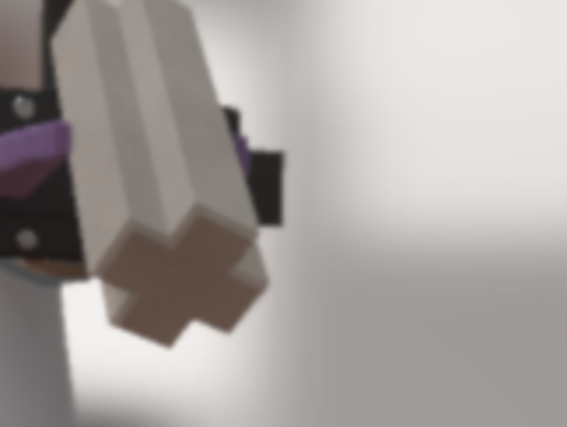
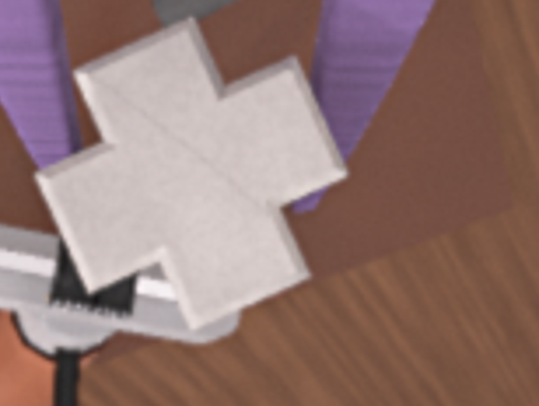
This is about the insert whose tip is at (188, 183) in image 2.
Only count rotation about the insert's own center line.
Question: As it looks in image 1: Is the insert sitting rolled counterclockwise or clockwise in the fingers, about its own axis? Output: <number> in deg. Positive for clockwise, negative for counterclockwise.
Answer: 25

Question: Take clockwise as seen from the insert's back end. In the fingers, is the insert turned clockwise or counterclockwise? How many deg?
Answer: counterclockwise, 25°

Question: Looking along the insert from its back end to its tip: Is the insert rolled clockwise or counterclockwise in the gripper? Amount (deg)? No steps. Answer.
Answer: counterclockwise, 25°

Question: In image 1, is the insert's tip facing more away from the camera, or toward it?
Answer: toward
